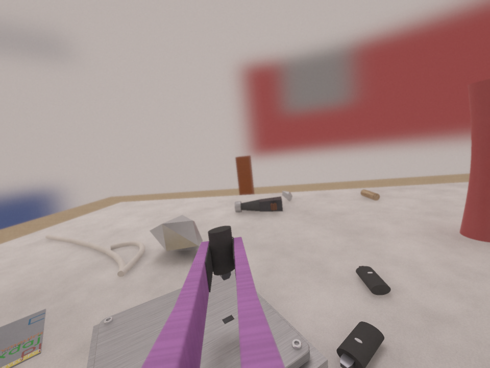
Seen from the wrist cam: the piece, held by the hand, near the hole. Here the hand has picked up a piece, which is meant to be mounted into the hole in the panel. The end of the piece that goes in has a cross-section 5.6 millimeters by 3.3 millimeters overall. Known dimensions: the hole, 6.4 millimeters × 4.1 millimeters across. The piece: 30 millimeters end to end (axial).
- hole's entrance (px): x=228, y=319
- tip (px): x=225, y=278
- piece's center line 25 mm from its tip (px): x=220, y=237
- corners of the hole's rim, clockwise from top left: x=222, y=319, x=231, y=314, x=234, y=318, x=224, y=323
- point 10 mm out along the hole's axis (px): x=226, y=304
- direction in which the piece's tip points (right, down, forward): [0.10, 0.98, 0.16]
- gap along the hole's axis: 27.5 mm
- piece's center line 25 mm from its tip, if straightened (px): x=220, y=237
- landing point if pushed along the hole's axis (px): x=231, y=321
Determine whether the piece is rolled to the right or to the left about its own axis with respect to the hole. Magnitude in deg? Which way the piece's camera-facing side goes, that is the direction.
Hard to tell from this view: somewhere between 14° left and 19° right. I'd look again from closer, or from another side.
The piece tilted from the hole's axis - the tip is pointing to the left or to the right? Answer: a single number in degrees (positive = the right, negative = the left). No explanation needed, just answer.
0
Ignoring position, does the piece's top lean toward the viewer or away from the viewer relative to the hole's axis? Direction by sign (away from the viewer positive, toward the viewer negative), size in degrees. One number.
0
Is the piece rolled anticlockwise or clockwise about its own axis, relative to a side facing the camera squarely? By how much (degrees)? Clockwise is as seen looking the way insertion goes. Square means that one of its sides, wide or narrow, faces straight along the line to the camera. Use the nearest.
Hard to tell from this view: probably between 10° anticlockwise and 43° anticlockwise. I'd look again from closer, or from another side.
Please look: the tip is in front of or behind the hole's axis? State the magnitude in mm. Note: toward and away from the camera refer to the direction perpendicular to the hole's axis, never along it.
in front, 2.2 mm
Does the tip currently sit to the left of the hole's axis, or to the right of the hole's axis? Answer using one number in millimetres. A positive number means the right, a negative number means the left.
1.6
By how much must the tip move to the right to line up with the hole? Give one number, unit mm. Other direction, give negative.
-1.6
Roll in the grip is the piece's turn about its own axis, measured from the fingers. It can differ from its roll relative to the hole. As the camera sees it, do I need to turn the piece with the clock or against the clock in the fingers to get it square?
with
